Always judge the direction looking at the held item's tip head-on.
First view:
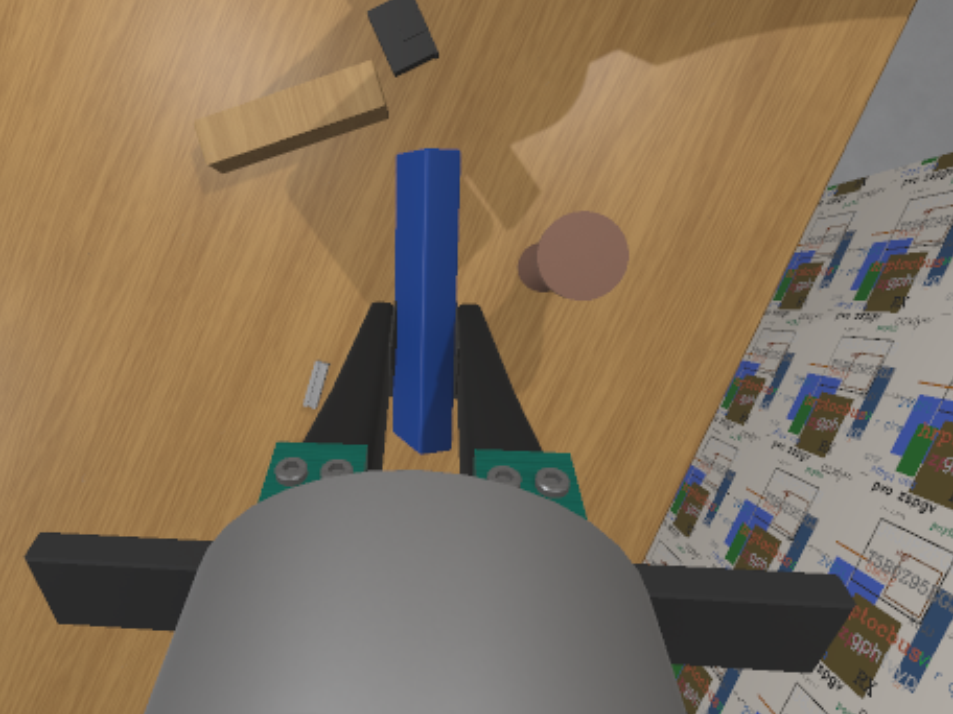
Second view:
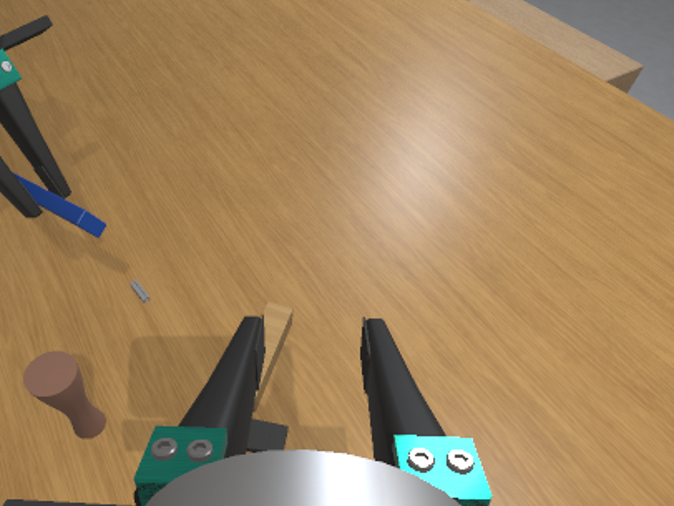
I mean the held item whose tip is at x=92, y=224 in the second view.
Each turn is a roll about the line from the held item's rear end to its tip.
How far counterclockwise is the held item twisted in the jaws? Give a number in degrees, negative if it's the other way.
27
